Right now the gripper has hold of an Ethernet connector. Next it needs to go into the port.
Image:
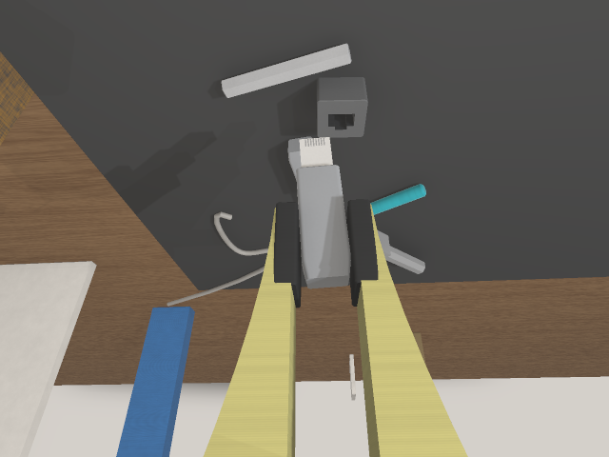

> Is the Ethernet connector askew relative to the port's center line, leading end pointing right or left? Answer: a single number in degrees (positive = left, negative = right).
3.4
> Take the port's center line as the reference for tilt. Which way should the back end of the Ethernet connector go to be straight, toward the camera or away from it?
Toward the camera, by 5.9°.
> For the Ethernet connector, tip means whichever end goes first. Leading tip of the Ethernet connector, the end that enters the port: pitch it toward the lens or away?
Away
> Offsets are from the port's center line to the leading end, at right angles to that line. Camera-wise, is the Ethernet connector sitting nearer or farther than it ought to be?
nearer
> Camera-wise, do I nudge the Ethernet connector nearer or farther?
farther
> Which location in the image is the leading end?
[314, 143]
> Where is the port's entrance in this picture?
[341, 120]
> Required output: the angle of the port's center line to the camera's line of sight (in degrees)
41.1
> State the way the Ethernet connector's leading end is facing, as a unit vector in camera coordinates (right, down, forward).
[-0.07, -0.88, 0.47]
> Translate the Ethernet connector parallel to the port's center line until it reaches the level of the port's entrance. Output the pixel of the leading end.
[313, 90]
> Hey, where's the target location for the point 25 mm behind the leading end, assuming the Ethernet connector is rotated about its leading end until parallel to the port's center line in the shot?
[315, 194]
